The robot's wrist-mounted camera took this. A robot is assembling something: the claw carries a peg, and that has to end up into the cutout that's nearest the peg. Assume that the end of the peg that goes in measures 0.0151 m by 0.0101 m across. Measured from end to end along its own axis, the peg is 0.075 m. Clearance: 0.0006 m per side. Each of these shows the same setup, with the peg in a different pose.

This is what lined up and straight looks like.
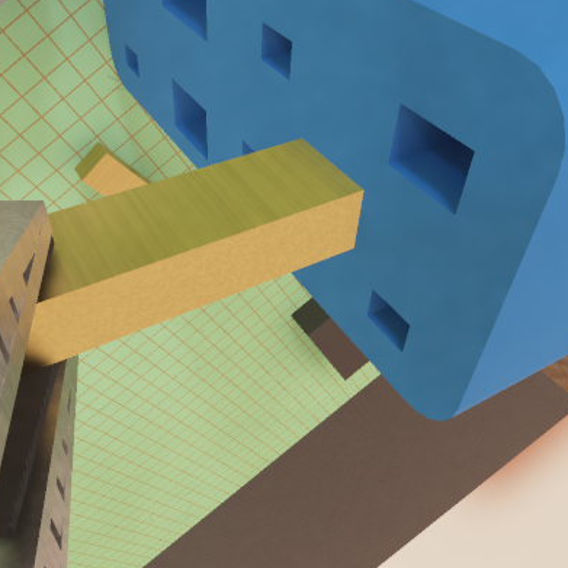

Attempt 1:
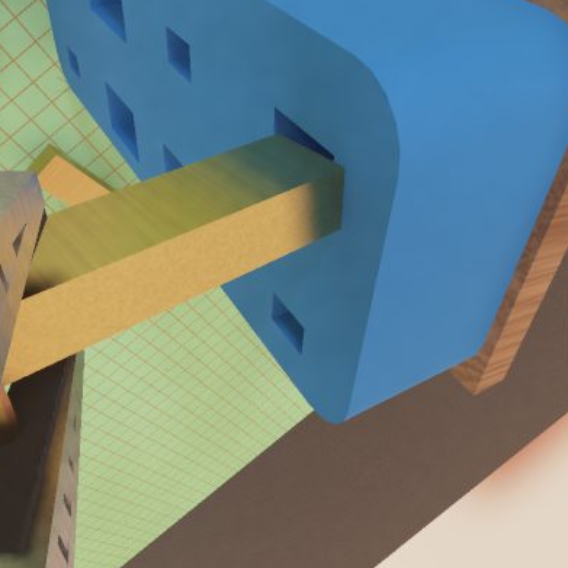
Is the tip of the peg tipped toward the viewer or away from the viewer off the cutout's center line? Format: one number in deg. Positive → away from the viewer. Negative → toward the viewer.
6
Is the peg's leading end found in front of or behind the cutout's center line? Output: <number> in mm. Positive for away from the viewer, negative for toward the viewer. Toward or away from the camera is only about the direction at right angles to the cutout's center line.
-3.2
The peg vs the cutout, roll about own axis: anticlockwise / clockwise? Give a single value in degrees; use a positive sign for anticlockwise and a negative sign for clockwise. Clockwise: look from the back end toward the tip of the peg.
7
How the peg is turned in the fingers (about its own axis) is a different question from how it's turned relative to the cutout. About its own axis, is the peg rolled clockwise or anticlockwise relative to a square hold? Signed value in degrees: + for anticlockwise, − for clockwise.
6
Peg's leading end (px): (308, 180)
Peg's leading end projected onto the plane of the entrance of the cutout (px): (315, 177)
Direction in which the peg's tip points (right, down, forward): [0.81, -0.39, 0.43]
